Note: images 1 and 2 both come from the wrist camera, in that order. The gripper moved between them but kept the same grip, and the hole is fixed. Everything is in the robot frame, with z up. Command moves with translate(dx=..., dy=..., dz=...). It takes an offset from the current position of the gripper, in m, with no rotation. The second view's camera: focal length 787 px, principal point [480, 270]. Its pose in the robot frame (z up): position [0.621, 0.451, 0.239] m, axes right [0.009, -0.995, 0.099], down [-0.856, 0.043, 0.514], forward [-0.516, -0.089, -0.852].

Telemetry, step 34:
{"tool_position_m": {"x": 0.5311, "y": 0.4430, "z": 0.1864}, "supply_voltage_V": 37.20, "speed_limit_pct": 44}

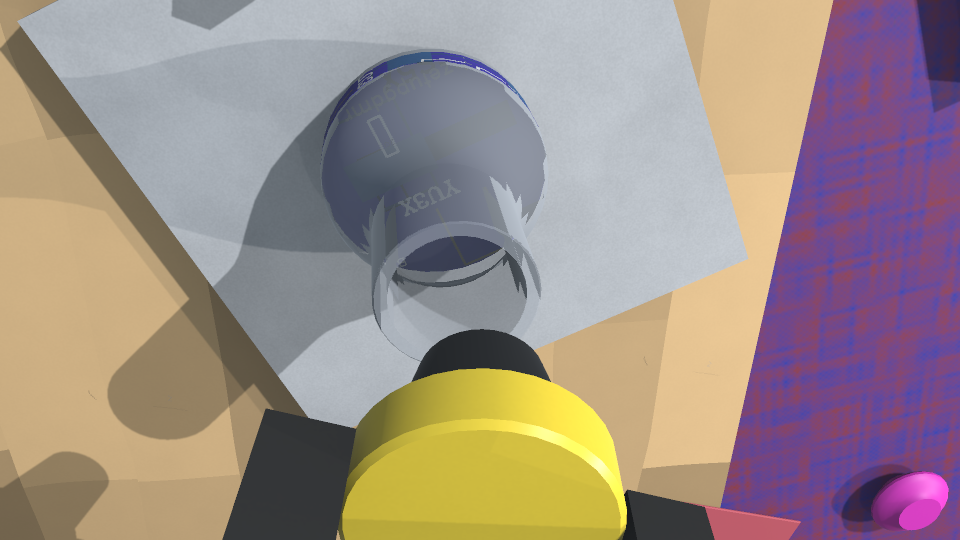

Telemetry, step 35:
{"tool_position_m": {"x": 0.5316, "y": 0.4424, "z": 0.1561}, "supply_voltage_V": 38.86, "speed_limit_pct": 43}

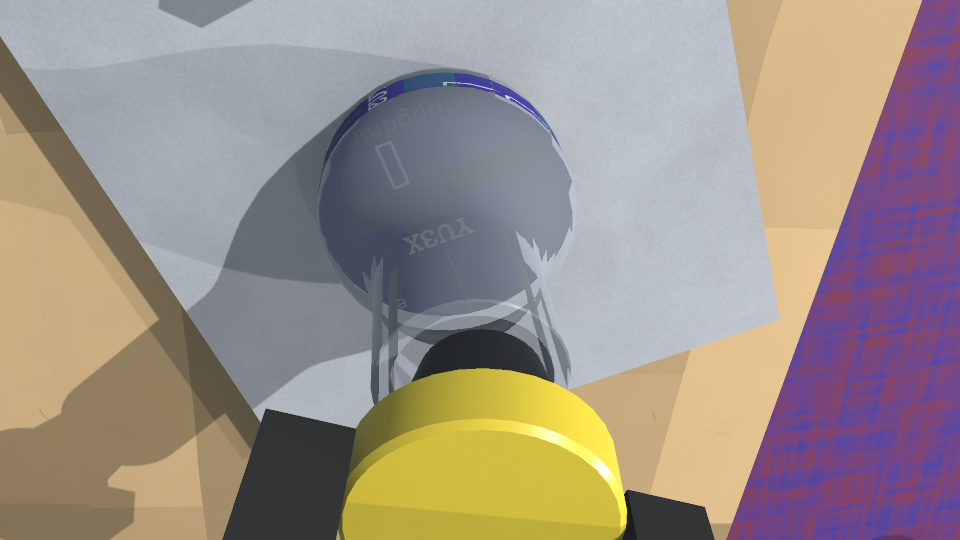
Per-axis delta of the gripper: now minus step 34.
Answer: {"x": 0.0005, "y": -0.0006, "z": -0.0303}
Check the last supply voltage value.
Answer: 38.86 V
